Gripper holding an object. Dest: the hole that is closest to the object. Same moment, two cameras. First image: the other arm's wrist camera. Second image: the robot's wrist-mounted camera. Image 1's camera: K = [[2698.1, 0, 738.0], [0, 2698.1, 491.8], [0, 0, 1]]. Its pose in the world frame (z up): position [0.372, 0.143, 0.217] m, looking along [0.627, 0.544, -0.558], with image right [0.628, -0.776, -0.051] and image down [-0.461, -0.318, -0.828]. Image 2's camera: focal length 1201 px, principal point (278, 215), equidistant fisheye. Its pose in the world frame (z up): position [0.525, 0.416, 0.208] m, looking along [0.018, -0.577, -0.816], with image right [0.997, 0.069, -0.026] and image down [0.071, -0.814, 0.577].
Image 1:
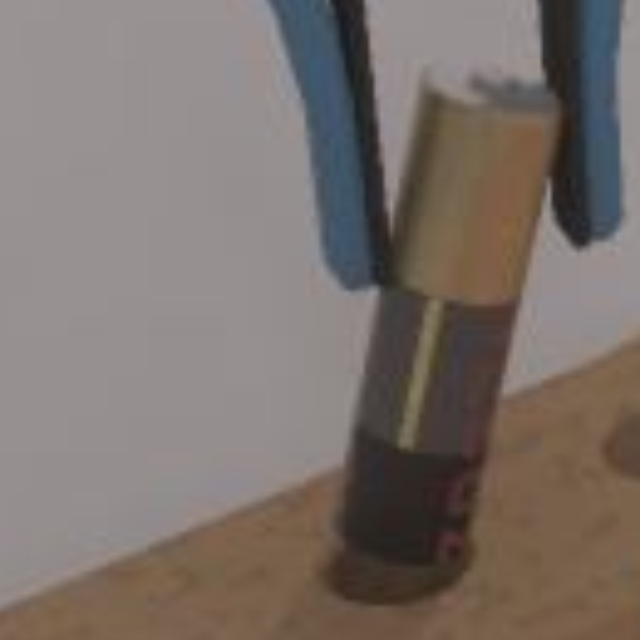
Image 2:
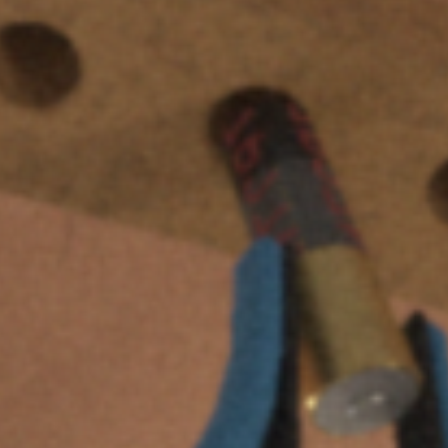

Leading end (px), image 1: (400, 534)
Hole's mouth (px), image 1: (396, 558)
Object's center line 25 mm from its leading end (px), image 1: (445, 319)
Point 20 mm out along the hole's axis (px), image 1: (371, 397)
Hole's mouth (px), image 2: (257, 132)
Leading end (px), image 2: (266, 138)
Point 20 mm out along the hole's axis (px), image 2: (251, 208)
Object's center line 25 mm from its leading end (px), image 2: (311, 256)
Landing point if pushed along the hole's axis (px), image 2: (267, 130)
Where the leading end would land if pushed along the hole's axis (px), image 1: (402, 550)
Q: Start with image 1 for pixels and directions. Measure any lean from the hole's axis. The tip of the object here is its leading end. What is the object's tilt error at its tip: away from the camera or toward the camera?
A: The tip is off by 4° toward the camera.
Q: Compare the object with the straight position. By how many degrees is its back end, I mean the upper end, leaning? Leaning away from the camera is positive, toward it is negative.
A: +4°
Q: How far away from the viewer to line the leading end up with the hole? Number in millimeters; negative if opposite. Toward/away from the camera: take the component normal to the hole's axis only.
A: -1.3
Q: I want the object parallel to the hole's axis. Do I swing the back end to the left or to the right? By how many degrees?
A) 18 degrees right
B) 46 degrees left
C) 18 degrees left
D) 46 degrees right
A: C
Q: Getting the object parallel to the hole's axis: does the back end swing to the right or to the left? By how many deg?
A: 18 degrees left
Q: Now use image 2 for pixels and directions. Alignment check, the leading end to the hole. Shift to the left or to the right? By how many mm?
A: 1.4 mm left
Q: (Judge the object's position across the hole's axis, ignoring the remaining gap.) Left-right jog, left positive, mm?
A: 1.4 mm
